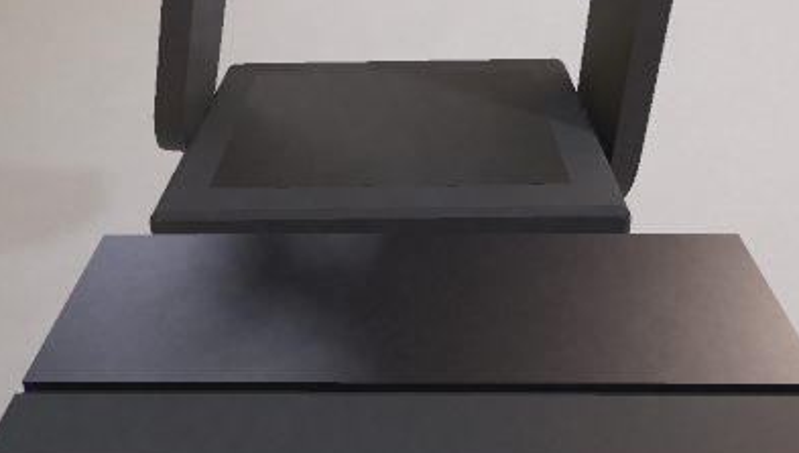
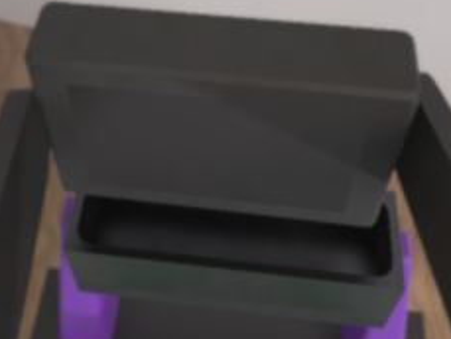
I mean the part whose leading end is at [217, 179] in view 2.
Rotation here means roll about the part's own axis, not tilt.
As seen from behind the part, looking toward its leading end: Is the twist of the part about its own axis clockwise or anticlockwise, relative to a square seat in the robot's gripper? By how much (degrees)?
9° clockwise

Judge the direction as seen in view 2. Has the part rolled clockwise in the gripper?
yes

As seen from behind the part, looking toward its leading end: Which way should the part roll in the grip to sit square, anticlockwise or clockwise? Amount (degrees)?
9° anticlockwise
